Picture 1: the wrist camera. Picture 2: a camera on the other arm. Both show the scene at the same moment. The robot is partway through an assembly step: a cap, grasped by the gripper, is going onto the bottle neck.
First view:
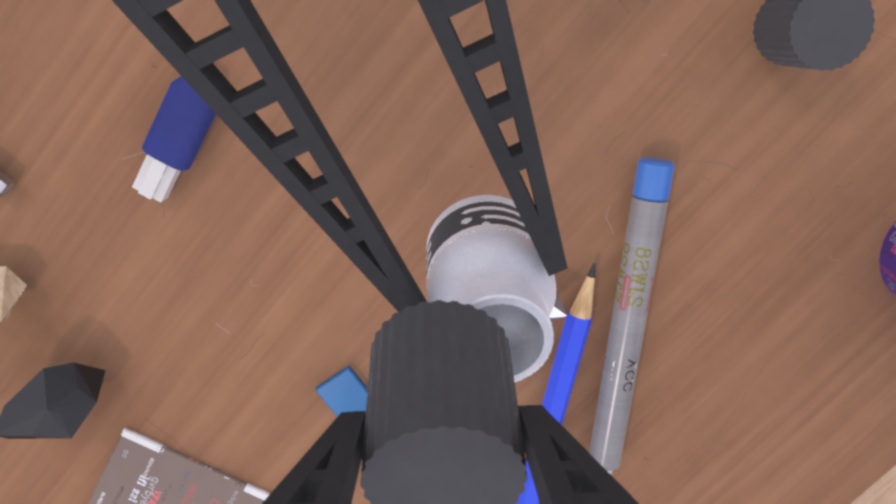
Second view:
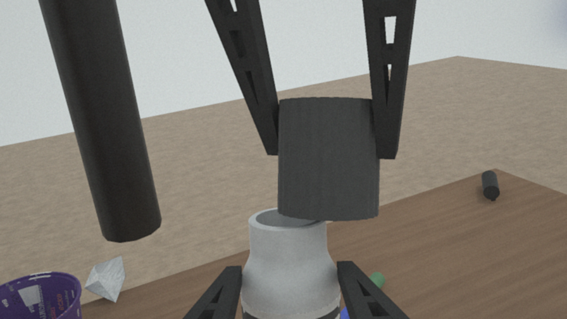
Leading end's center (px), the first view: (440, 353)
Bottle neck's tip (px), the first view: (499, 342)
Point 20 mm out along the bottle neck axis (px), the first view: (509, 408)
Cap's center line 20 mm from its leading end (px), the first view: (442, 433)
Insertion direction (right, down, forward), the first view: [-0.04, -0.47, 0.88]
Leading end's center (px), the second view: (327, 212)
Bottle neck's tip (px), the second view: (287, 216)
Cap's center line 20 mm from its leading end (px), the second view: (329, 139)
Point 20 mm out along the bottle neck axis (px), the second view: (284, 147)
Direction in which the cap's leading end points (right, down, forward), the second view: [-0.02, 1.00, 0.05]
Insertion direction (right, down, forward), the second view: [0.04, 0.98, 0.18]
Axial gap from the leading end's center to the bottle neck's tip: 2 mm
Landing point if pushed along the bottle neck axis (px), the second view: (327, 219)
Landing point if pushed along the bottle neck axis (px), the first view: (440, 347)

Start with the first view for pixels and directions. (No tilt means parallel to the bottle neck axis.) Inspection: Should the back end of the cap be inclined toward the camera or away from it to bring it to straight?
The back end should be inclined 8° toward the camera.

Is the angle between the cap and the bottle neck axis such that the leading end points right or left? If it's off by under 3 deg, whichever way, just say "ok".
ok

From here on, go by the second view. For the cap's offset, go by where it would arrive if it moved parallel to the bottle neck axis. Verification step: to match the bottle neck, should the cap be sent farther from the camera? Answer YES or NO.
YES

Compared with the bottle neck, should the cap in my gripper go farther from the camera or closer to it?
It should go farther from the camera.

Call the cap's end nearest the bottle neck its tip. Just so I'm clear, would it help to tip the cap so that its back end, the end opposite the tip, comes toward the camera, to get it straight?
Yes
